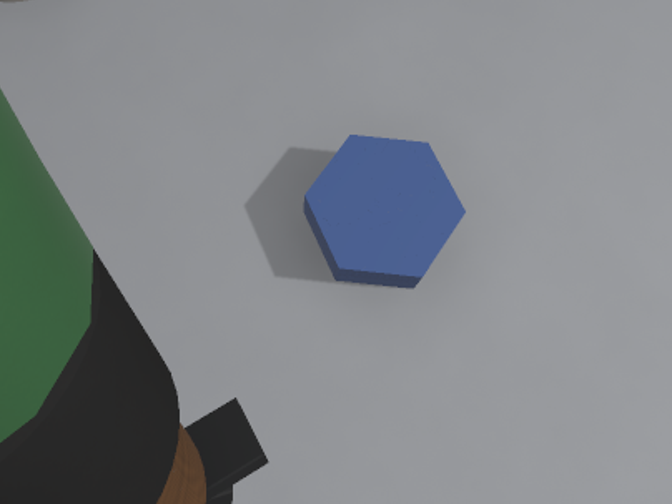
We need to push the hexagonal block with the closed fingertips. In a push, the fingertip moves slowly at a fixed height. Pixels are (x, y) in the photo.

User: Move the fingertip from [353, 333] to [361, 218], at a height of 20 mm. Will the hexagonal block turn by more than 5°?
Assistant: Yes

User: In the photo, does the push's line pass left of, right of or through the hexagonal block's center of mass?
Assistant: Left of it

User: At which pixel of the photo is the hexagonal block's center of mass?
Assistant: [381, 211]

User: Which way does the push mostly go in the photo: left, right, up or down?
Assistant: up
